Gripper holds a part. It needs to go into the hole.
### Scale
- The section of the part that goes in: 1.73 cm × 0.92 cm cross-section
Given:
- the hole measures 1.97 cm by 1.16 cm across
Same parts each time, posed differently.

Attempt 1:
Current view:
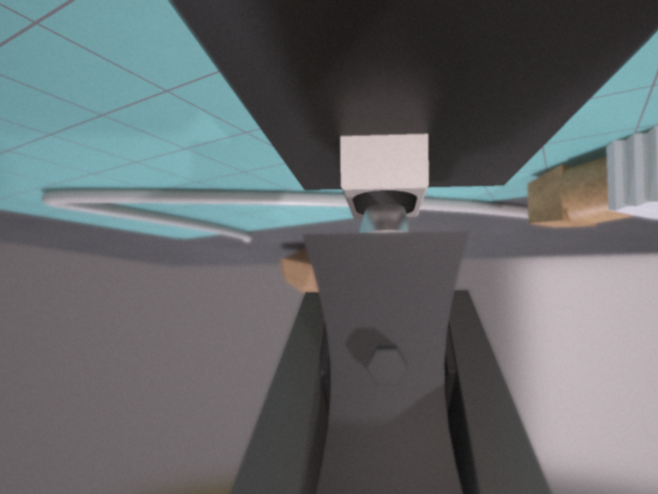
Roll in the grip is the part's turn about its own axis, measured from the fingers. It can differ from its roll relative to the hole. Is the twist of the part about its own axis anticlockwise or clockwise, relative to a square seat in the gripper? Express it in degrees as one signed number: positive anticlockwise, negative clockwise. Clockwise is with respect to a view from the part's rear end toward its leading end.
0
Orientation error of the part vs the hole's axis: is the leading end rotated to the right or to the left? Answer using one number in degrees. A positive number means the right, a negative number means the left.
0
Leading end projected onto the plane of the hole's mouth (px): (384, 205)
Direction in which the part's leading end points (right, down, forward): [-0.01, -1.00, 0.03]

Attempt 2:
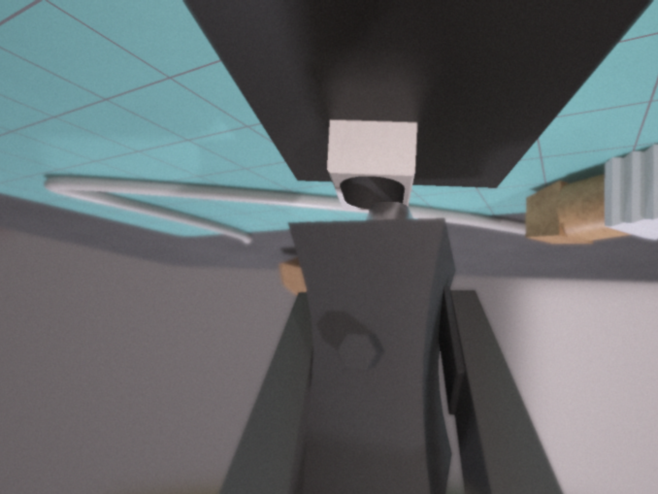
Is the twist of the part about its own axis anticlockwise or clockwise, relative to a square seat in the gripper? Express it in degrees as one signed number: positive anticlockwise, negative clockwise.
+12
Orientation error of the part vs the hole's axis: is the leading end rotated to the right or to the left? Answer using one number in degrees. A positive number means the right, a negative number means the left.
0
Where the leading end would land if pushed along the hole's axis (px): (393, 198)
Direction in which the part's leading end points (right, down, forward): [0.04, -0.99, 0.11]

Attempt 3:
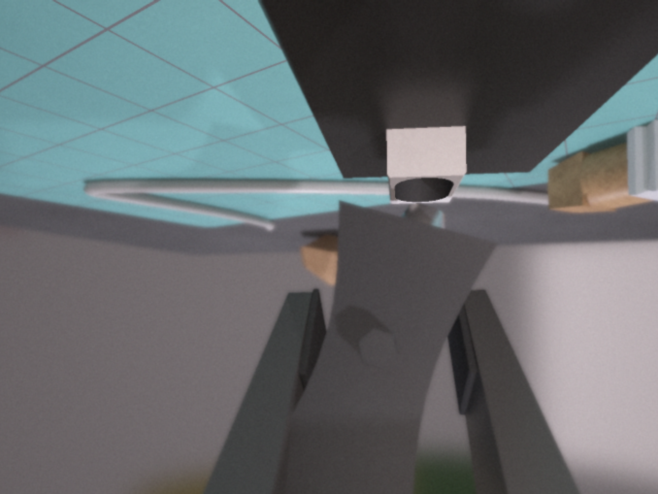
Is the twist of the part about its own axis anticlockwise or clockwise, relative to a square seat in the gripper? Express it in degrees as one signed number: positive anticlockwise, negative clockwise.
+3
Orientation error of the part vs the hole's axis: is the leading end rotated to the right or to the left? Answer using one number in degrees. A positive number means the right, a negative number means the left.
+17
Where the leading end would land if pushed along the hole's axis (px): (425, 182)
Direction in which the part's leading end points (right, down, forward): [0.30, -0.95, 0.09]
